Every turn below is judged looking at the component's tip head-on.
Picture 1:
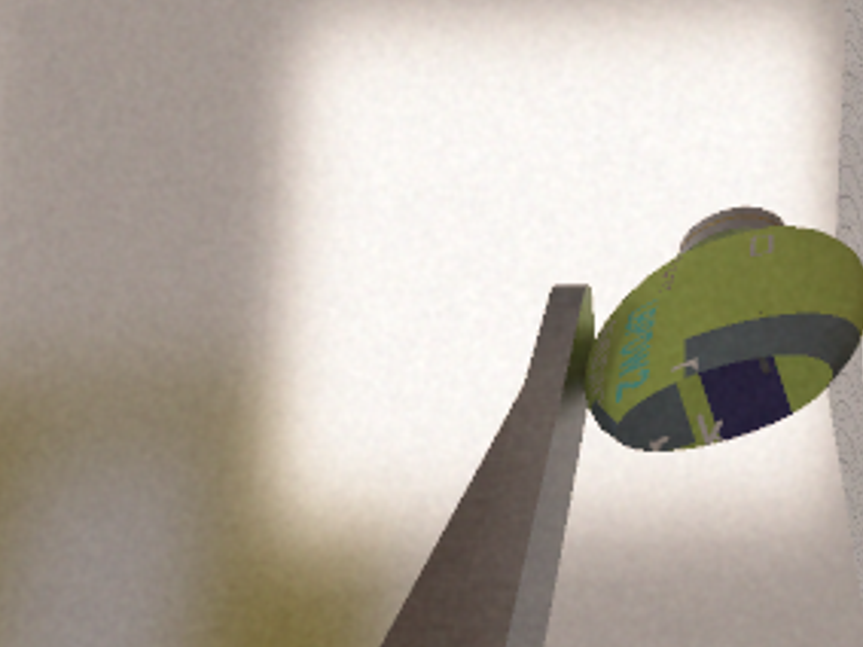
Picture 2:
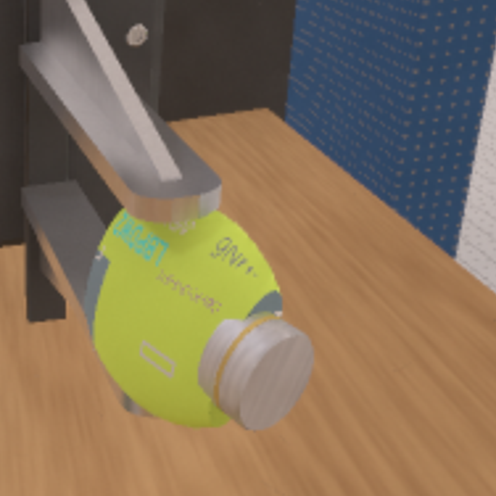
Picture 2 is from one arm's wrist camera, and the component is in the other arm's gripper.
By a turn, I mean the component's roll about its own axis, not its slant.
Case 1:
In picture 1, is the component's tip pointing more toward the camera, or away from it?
away
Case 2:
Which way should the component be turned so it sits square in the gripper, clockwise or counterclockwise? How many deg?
counterclockwise, 17 degrees
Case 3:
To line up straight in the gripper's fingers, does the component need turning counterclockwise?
yes
